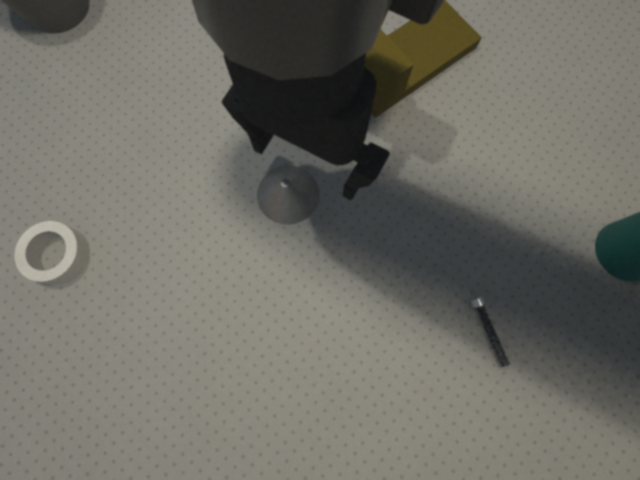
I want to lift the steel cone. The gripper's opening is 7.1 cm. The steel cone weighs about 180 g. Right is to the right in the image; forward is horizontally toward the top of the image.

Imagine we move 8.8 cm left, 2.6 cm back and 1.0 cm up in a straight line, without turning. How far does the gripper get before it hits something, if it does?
All the way
